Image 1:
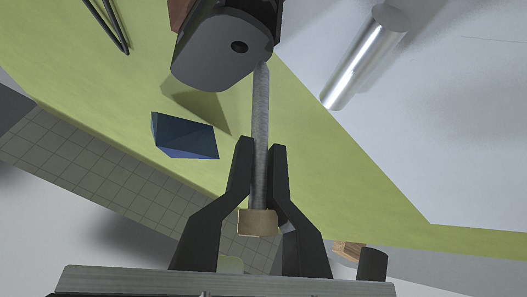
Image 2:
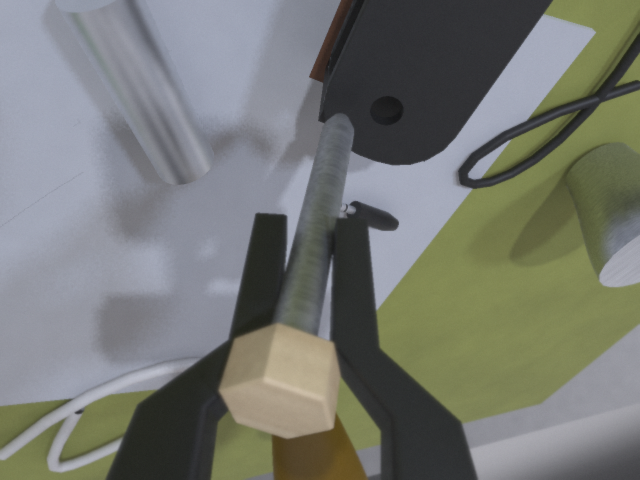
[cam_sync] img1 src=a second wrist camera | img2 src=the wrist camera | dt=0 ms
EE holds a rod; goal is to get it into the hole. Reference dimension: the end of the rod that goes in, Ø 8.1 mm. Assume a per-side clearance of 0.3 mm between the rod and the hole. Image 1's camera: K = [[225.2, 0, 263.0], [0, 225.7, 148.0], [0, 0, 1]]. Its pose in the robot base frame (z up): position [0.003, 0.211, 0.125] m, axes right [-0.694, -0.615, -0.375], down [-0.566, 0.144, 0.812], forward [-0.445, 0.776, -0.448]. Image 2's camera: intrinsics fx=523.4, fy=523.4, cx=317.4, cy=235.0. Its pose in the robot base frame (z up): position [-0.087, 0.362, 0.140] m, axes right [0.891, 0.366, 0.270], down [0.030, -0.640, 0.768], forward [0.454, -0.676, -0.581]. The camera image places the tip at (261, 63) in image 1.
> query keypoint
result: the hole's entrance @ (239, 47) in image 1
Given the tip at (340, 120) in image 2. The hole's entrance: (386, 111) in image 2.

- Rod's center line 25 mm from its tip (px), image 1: (260, 110)
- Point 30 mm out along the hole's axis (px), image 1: (231, 102)
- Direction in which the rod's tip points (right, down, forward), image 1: [0.02, -0.97, 0.23]
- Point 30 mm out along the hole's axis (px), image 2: (389, 183)
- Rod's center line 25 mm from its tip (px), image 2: (327, 181)
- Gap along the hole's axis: 6 mm
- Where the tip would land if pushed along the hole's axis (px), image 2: (341, 109)
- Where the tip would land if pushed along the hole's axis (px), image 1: (262, 53)

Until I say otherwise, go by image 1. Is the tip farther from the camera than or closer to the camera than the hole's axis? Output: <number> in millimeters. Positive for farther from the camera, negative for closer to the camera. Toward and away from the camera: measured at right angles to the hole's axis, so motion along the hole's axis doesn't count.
2

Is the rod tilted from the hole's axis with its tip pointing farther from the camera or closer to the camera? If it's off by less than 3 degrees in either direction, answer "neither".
neither

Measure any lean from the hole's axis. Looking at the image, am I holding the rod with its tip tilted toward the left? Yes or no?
Yes

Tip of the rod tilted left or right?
Left

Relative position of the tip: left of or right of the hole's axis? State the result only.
Right

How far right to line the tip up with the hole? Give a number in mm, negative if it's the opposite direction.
-12
